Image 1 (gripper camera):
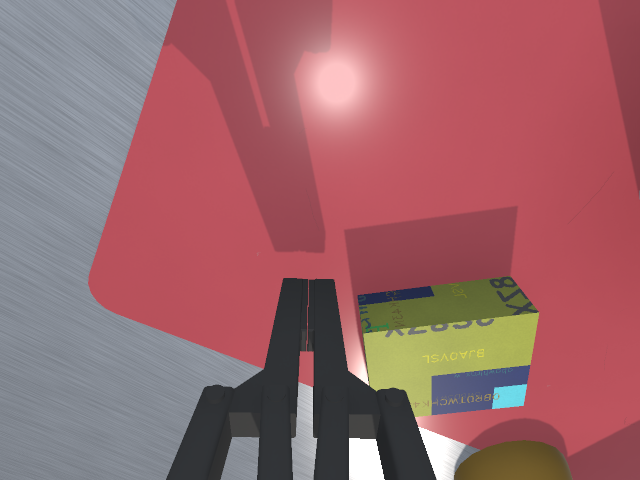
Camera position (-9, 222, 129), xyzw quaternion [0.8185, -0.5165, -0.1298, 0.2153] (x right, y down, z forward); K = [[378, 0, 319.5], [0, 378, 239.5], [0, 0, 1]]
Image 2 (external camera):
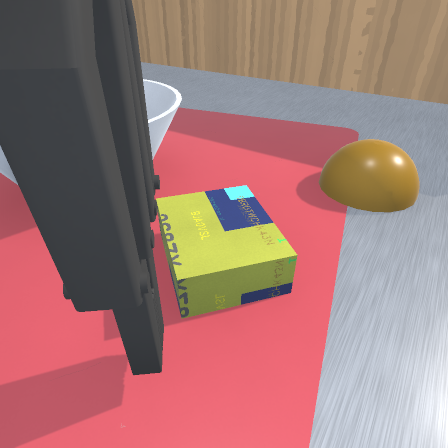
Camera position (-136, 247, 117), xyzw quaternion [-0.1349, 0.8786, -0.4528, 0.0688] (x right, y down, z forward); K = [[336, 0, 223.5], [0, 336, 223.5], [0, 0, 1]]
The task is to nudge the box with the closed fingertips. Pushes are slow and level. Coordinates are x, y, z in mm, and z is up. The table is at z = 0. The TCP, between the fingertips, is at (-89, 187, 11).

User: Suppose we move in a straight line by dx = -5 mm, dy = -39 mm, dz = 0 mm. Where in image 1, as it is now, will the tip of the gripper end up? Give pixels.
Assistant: (389, 331)

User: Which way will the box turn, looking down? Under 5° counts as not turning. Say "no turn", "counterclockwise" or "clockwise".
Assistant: no turn

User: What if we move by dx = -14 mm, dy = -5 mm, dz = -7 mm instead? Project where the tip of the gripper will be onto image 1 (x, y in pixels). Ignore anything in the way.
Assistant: (305, 306)

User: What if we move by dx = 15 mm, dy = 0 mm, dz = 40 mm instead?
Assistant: (329, 336)

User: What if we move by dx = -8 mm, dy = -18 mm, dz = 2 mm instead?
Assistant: (341, 323)

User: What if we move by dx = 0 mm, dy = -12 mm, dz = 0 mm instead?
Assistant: (336, 299)
